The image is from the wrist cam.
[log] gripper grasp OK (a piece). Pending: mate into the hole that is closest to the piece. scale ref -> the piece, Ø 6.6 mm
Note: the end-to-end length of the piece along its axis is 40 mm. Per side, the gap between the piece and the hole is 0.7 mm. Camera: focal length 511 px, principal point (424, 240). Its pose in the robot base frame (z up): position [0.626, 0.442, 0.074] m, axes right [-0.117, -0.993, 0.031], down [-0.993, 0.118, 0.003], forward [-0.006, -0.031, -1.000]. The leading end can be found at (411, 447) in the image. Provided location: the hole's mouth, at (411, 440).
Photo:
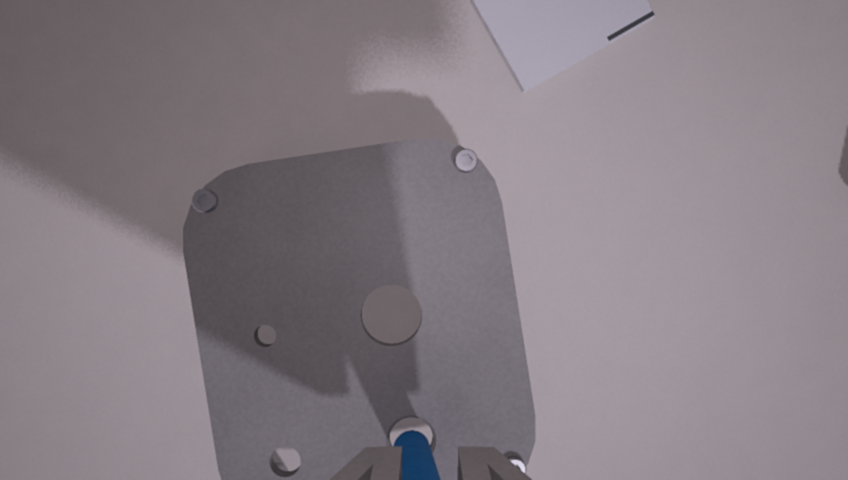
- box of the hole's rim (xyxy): [389, 418, 433, 462]
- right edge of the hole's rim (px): (433, 439)
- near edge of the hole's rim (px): (410, 418)
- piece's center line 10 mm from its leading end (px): (416, 471)
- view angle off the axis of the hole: 22°
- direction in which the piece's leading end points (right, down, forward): [-0.11, 0.02, 0.99]
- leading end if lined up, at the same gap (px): (411, 443)
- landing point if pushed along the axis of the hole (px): (411, 444)

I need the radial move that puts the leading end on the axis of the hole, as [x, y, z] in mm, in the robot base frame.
[0.7, -0.1, 0.0]

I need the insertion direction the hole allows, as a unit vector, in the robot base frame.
[0.00, 0.00, -1.00]

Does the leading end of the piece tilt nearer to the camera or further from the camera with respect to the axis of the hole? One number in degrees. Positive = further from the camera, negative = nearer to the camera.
1

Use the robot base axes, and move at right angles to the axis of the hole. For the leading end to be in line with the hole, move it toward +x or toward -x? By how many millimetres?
0.7 mm +x

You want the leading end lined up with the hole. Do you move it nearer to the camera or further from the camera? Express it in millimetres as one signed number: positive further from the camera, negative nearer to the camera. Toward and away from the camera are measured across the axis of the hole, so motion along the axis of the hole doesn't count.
-0.7

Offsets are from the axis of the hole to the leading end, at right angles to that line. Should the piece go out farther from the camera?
No
